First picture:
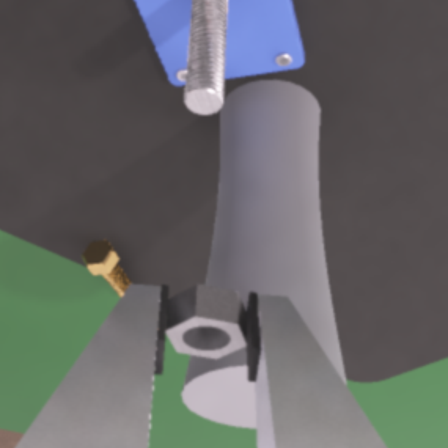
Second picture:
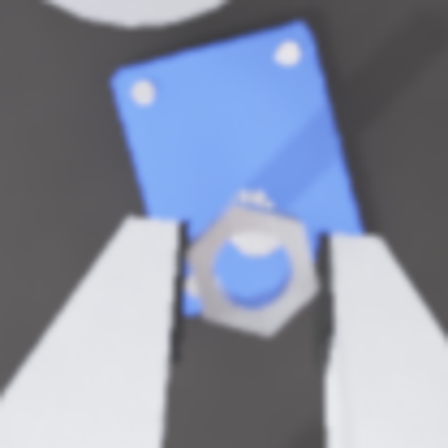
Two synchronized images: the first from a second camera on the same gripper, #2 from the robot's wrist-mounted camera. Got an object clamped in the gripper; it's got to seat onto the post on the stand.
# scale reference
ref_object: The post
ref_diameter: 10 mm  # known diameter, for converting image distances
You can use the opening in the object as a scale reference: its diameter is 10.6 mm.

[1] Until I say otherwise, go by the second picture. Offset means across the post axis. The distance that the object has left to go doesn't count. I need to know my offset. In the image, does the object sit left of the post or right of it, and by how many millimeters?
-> Left of it, 3.7 mm
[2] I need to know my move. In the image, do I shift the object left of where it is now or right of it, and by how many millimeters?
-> Right of it, 3.7 mm
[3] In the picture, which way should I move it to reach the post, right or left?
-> right
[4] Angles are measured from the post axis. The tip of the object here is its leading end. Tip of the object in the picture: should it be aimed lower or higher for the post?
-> lower
